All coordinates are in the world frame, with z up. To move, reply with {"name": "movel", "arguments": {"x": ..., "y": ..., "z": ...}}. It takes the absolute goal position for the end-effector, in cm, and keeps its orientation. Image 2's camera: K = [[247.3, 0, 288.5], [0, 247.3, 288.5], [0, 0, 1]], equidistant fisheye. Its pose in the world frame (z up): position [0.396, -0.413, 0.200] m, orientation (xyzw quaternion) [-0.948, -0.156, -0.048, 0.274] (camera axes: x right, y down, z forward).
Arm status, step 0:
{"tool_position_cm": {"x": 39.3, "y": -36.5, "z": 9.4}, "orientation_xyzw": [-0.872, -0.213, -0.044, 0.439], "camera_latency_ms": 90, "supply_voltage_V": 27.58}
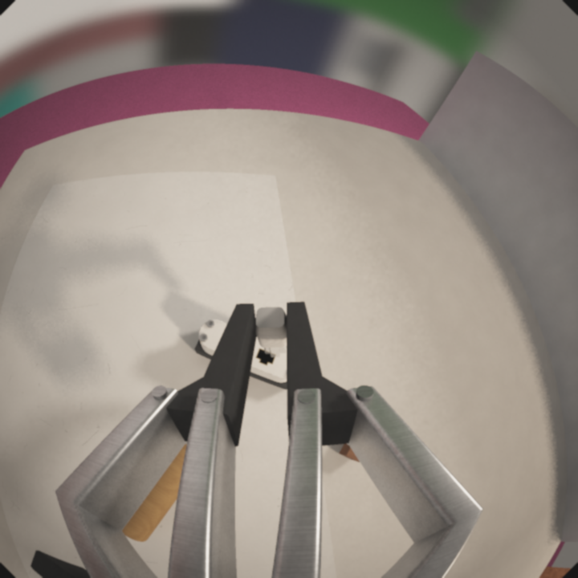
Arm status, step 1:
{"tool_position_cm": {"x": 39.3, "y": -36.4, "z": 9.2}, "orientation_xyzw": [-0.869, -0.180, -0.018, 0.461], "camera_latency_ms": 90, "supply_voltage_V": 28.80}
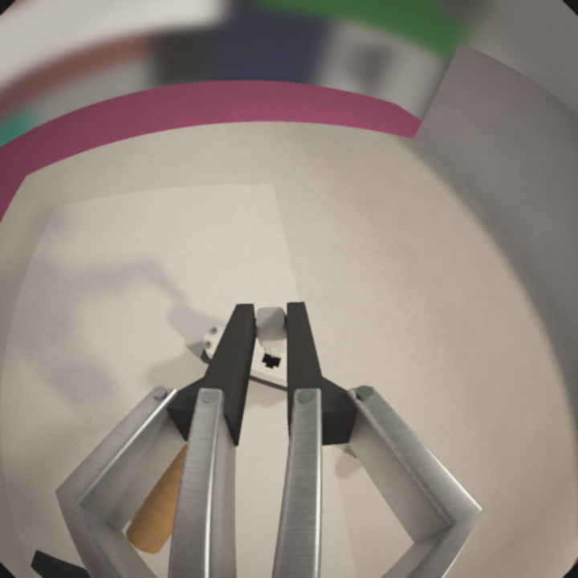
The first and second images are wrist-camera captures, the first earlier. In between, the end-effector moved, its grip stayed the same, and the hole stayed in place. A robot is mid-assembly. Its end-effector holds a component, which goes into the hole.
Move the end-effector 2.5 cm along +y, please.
{"name": "movel", "arguments": {"x": 39.3, "y": -33.9, "z": 9.2}}

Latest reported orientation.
[-0.869, -0.180, -0.018, 0.461]
